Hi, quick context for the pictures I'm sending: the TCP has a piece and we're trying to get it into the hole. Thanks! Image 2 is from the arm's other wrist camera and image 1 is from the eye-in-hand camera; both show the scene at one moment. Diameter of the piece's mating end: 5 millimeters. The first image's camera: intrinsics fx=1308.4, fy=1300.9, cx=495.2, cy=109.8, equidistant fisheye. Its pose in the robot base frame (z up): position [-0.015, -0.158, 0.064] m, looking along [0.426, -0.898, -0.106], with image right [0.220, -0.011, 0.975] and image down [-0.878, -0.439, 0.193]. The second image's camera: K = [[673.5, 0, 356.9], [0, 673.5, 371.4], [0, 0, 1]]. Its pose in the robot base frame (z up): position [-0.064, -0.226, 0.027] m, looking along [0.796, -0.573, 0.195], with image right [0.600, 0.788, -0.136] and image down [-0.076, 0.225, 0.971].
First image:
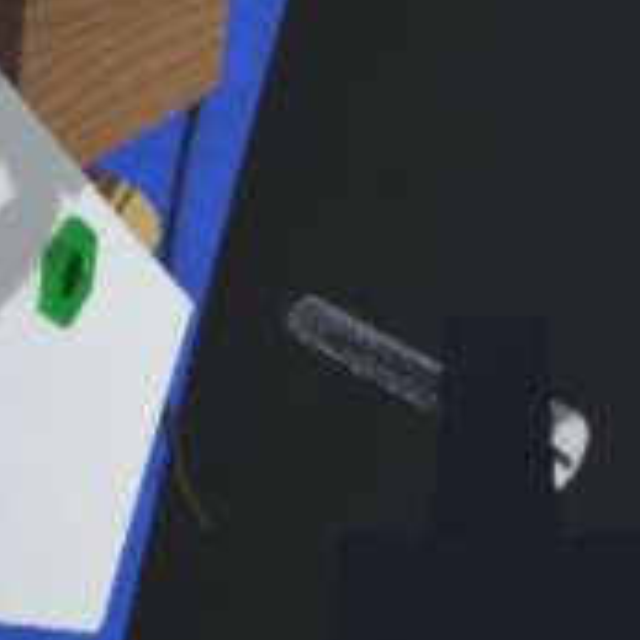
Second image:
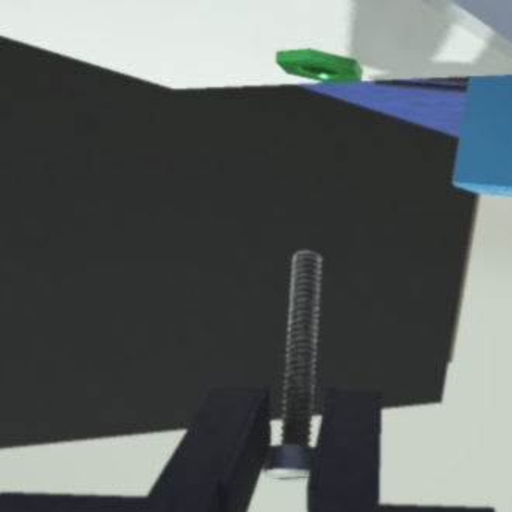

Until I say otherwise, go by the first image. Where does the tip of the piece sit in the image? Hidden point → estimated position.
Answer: (303, 314)
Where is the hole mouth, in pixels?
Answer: (74, 274)
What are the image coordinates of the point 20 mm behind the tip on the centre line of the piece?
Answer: (432, 387)
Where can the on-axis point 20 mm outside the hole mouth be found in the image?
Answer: (227, 312)
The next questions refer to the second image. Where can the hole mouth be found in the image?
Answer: (319, 72)
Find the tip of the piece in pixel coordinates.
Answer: (307, 256)
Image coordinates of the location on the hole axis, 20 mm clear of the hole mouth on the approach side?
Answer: (304, 200)
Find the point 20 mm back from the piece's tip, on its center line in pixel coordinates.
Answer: (300, 369)
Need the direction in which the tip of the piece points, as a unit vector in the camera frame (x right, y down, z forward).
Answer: [0.03, -0.95, 0.30]
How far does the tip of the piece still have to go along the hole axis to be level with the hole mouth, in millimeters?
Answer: 29.1 mm
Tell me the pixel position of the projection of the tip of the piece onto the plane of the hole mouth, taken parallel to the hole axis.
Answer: (329, 75)
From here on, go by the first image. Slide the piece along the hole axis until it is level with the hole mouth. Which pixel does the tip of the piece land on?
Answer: (77, 259)
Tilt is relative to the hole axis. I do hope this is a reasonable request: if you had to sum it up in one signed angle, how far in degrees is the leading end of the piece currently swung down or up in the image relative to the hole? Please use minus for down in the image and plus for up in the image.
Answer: +14°
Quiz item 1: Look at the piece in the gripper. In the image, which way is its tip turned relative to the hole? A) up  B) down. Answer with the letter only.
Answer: A
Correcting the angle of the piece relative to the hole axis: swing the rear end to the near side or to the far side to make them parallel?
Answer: far side
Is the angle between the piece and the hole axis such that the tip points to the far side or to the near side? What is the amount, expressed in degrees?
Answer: 26° to the far side
